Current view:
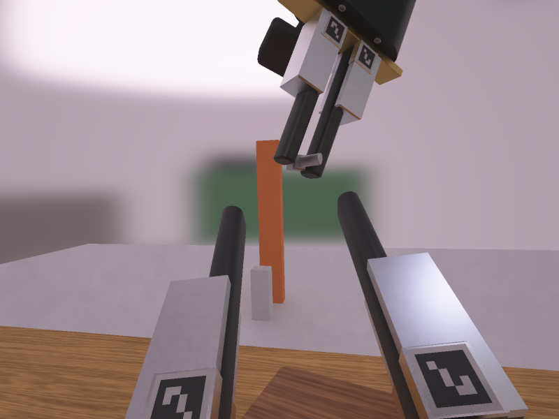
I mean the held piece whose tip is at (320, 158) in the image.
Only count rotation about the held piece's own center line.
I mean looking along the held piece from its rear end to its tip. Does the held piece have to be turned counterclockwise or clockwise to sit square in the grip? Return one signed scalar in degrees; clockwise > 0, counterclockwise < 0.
-19
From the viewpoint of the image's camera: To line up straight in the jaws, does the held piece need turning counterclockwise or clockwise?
Clockwise
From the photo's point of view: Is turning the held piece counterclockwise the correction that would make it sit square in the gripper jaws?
No
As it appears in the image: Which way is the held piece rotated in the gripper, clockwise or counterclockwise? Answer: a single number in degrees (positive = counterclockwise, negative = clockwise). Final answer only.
+19
